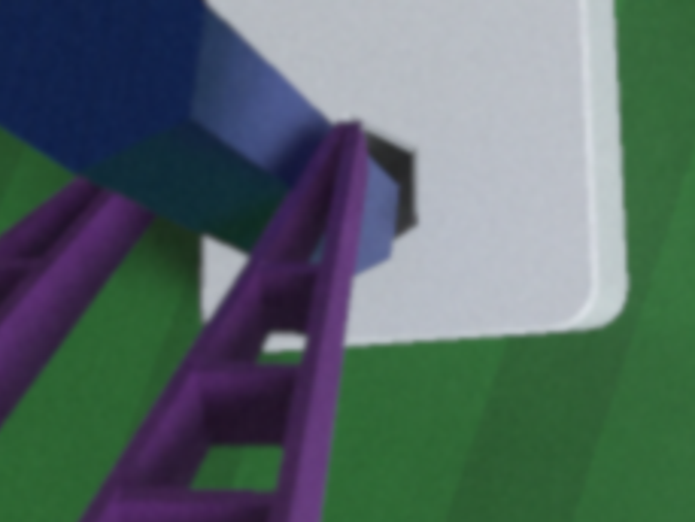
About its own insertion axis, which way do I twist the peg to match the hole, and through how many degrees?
Counterclockwise, through 4.8 degrees.
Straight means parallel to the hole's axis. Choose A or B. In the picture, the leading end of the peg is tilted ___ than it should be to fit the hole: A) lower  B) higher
A
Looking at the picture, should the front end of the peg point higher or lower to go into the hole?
higher
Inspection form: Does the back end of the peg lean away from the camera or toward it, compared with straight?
The back end leans 2.5° toward the camera.
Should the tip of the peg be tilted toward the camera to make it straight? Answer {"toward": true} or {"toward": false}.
{"toward": true}
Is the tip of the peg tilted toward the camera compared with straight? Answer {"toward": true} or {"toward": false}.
{"toward": false}
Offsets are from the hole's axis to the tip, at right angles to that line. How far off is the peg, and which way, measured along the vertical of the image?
4.7 mm toward the bottom
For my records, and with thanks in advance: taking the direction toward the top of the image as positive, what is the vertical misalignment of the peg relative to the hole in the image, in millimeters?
-4.7 mm
